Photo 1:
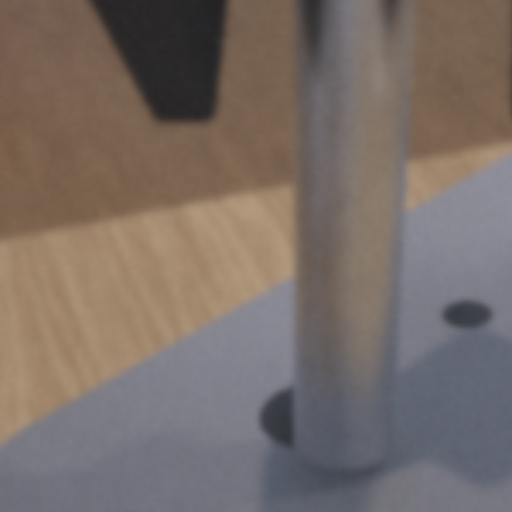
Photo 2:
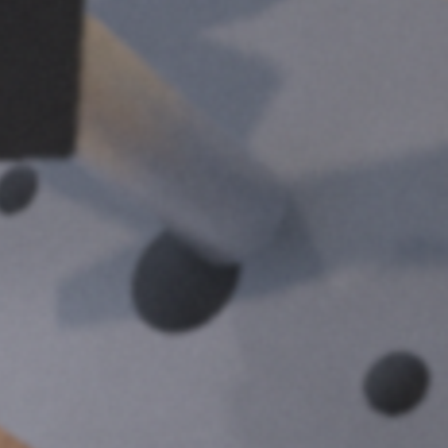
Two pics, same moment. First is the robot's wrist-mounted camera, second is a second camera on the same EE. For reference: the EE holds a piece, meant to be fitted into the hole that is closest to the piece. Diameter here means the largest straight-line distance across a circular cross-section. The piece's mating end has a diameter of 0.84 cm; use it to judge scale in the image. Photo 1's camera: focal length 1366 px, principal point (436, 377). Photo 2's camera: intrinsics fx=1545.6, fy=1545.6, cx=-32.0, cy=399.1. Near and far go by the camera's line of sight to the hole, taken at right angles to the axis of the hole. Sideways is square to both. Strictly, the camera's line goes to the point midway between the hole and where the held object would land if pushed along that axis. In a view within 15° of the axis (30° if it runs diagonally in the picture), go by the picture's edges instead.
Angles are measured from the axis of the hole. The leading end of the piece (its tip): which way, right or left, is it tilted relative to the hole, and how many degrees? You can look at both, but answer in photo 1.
Left, 4°

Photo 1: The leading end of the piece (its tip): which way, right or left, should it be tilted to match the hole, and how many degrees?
Right, 4°

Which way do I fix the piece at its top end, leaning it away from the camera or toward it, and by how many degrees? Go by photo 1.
Toward the camera, 4°

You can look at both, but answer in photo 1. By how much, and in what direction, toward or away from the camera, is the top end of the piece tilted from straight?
4° away from the camera

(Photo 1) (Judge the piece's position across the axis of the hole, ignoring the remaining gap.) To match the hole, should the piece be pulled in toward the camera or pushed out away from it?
Pushed out

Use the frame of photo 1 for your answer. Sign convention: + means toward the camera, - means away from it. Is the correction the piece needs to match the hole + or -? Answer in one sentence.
The correction is -.

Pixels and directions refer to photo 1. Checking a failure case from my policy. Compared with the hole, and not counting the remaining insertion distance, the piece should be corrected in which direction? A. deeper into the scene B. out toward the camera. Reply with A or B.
A

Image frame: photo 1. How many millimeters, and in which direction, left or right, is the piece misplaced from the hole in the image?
2 mm, right

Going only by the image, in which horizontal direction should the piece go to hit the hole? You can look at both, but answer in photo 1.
Leftward

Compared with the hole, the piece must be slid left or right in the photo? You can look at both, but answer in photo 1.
Left
